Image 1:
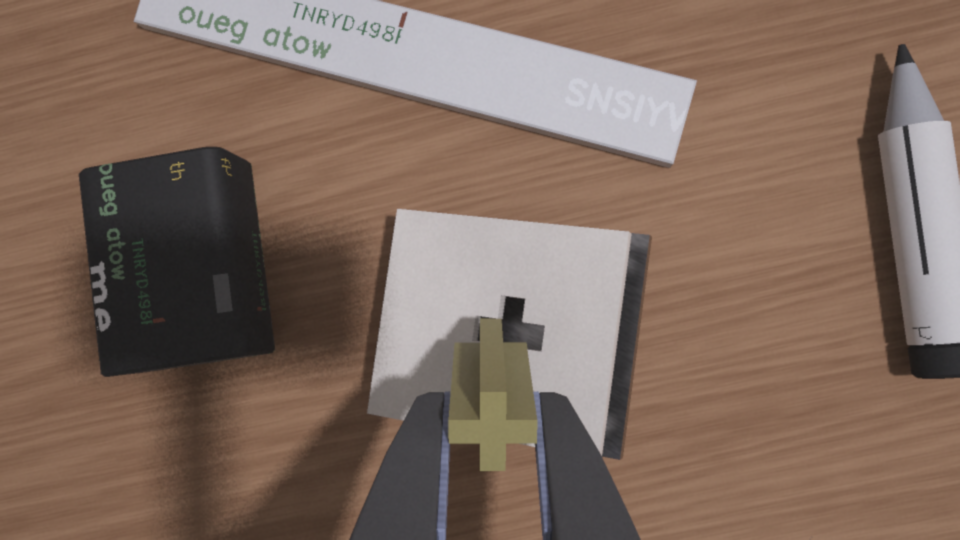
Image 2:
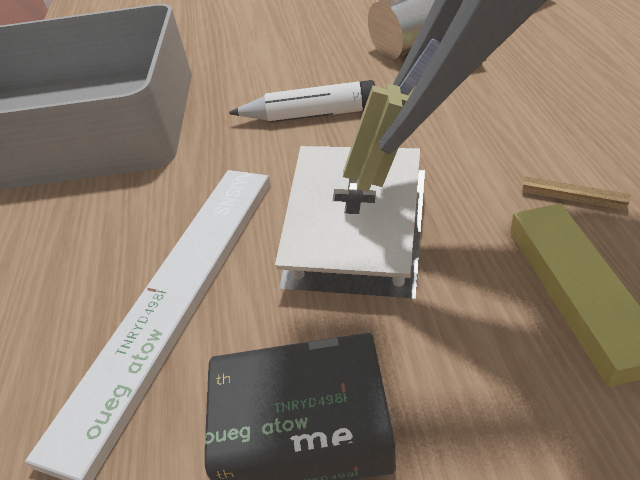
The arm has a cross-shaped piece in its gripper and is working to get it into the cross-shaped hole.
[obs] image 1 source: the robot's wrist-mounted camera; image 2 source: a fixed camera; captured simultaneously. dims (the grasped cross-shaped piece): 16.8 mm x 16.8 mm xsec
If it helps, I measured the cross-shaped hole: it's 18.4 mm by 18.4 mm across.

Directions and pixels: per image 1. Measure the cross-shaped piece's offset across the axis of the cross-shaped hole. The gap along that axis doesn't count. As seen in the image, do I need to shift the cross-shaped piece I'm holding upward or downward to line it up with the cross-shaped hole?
upward
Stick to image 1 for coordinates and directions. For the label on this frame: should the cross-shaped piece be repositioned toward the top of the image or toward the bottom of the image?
Top
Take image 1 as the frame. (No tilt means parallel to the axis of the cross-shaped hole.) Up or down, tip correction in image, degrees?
Down 22°
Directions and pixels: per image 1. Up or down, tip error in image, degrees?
Up 22°
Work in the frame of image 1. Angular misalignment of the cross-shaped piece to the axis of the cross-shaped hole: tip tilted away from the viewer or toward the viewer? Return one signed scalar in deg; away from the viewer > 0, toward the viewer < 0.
21
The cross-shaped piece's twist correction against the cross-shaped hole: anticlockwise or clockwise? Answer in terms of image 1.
The twist correction is clockwise.
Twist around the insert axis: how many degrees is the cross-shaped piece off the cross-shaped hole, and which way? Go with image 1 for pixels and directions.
4°, counterclockwise
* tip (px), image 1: (490, 352)
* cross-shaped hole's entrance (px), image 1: (508, 333)
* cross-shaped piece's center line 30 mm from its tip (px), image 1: (492, 411)
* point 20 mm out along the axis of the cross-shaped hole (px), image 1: (480, 331)
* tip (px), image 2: (362, 178)
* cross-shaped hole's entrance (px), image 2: (354, 195)
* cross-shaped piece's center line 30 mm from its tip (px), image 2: (387, 114)
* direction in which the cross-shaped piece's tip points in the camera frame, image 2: [-0.26, 0.74, 0.62]
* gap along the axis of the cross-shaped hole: 12 mm
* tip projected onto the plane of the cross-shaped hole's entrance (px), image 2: (365, 195)
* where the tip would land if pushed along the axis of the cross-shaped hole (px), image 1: (506, 352)
